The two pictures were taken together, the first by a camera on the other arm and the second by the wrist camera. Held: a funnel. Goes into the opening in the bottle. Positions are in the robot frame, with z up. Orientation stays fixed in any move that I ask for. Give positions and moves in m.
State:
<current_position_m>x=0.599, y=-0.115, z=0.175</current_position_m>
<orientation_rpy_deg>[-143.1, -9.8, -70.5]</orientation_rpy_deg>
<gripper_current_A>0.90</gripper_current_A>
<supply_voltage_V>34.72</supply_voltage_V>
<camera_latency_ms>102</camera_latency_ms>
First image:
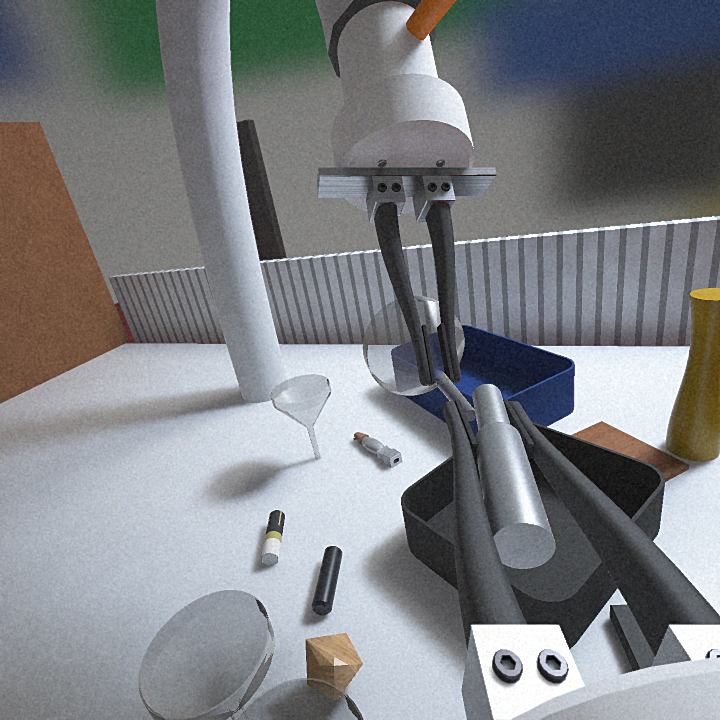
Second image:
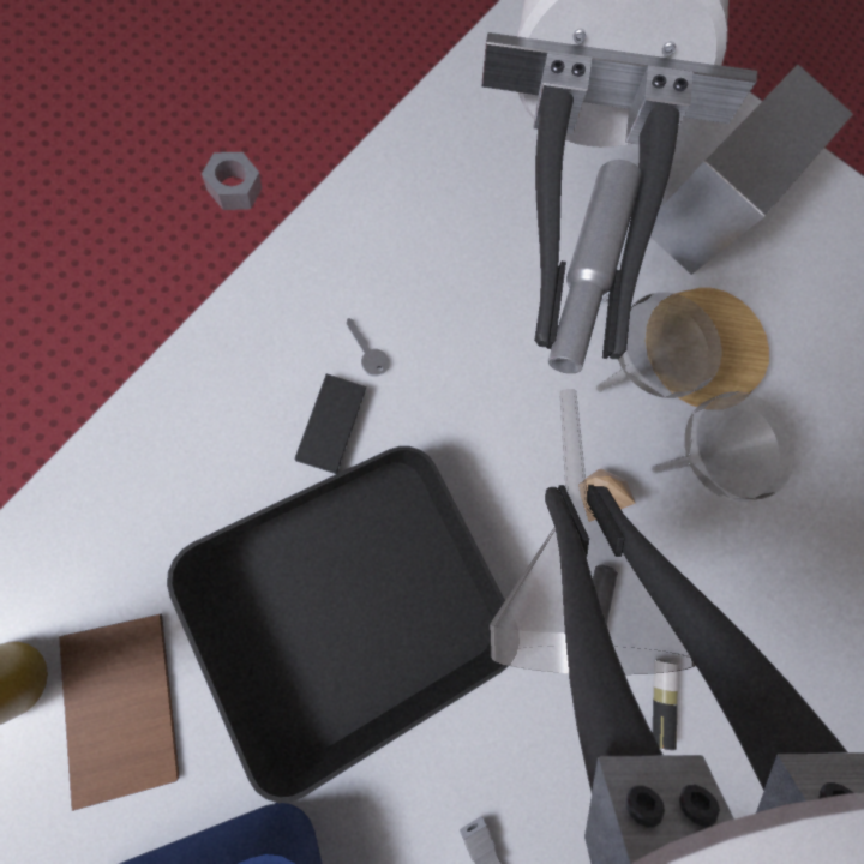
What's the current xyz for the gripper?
x=0.599, y=-0.115, z=0.175

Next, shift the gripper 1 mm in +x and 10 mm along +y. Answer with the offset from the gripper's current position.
x=0.001, y=0.010, z=0.000
